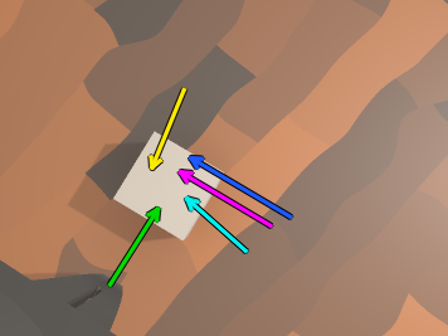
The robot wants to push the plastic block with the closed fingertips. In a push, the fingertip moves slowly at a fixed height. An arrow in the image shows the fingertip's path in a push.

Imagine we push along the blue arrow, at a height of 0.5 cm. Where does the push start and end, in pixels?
From [290, 216] to [190, 158]

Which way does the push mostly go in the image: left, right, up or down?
left

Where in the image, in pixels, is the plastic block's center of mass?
[172, 187]

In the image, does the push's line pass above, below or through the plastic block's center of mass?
Above it

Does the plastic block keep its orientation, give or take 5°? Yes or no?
No
